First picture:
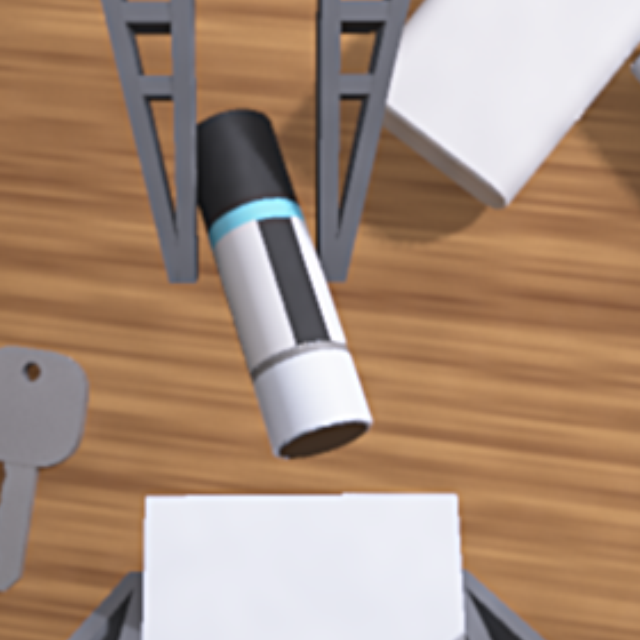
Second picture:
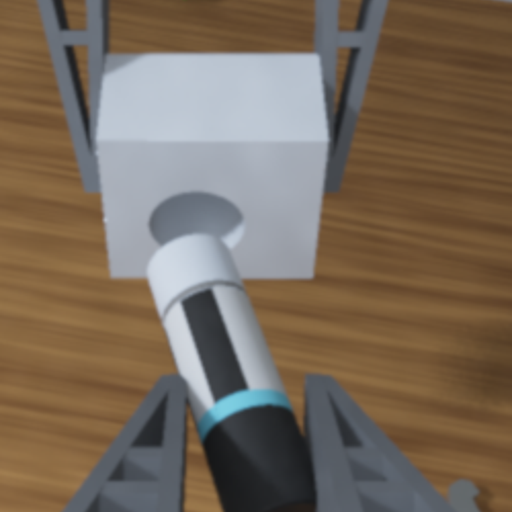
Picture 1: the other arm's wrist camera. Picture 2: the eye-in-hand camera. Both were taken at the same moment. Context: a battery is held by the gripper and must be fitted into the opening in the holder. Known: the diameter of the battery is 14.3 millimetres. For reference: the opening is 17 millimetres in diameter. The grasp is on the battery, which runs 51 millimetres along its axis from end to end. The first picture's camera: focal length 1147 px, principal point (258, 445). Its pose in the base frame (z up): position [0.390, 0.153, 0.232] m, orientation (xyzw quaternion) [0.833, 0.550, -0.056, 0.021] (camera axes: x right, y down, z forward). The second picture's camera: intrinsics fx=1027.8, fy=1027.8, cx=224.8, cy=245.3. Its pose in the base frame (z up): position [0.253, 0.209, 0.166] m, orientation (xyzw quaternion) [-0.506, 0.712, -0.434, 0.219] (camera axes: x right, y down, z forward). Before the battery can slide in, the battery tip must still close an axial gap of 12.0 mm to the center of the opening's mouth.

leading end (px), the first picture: (323, 441)
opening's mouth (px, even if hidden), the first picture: (315, 532)
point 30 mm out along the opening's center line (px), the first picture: (311, 331)
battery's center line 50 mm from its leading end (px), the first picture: (226, 136)
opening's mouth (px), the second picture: (196, 225)
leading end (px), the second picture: (188, 263)
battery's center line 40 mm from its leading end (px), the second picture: (261, 467)
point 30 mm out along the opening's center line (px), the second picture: (194, 364)
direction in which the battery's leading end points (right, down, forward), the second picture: [-0.28, -0.71, 0.65]
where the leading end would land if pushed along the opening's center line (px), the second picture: (189, 211)
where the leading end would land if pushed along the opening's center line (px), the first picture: (325, 526)
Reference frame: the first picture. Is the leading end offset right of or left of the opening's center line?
right
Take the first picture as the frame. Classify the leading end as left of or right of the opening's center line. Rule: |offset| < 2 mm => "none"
none
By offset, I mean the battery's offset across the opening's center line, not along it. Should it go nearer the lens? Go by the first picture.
No
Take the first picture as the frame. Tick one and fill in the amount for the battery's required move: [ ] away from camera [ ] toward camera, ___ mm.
Away from camera, 4 mm
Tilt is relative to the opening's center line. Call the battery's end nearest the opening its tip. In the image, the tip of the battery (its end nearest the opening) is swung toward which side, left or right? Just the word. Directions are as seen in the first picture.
right
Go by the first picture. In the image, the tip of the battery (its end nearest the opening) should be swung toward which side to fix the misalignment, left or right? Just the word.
left
